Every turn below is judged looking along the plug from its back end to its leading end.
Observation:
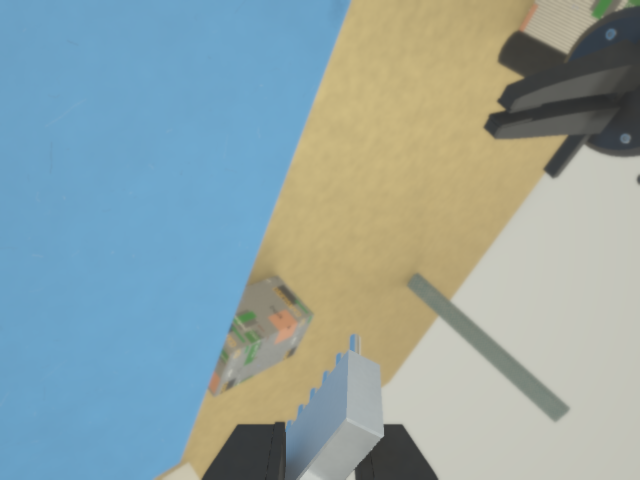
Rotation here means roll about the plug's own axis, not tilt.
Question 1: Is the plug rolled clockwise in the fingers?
Yes
